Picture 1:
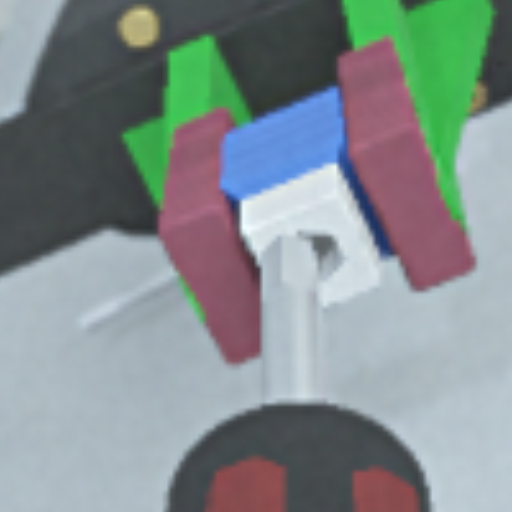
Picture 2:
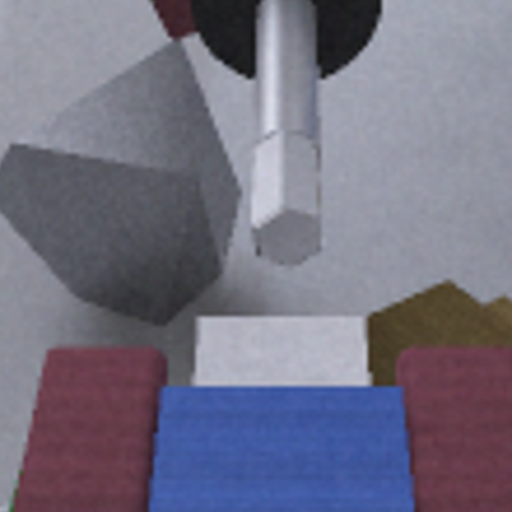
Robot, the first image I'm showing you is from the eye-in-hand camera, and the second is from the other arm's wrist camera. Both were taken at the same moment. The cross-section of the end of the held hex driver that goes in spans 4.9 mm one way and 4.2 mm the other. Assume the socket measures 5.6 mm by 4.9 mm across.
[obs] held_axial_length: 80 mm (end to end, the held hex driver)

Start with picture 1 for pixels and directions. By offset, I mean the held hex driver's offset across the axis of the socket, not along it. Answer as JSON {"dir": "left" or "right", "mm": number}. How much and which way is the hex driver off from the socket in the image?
{"dir": "left", "mm": 2.0}
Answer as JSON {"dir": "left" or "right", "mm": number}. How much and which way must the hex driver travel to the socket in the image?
{"dir": "right", "mm": 2.0}
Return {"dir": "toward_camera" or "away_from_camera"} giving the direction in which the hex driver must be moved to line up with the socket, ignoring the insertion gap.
{"dir": "away_from_camera"}
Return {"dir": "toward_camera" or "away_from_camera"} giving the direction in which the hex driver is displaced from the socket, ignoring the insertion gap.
{"dir": "toward_camera"}
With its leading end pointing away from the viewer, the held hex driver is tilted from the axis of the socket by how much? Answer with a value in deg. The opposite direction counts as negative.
-0.3
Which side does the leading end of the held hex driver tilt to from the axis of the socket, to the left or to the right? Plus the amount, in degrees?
Left, 0.1°
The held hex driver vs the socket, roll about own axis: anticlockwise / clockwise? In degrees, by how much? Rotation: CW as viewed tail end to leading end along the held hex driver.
Clockwise, 8.0°
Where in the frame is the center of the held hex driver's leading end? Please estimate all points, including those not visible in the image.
(289, 256)
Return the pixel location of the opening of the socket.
(313, 259)
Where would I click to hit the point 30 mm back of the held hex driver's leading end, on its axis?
(296, 451)
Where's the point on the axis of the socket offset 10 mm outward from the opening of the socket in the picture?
(316, 310)
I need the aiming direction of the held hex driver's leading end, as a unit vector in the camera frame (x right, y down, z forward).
[0.00, -0.52, 0.85]
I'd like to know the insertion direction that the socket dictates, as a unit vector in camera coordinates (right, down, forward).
[0.00, -0.52, 0.86]
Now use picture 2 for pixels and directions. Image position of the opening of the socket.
(281, 381)
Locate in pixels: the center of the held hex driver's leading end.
(287, 239)
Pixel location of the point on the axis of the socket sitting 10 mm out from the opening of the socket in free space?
(281, 284)
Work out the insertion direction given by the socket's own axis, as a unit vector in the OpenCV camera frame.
[0.00, 0.50, -0.87]
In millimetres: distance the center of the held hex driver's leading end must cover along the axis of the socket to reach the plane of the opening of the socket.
8.2 mm
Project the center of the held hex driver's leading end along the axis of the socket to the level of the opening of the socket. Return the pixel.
(287, 318)
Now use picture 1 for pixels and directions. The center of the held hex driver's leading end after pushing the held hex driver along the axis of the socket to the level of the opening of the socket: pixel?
(288, 217)
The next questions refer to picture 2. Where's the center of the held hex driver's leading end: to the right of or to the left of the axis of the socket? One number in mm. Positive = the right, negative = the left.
0.4
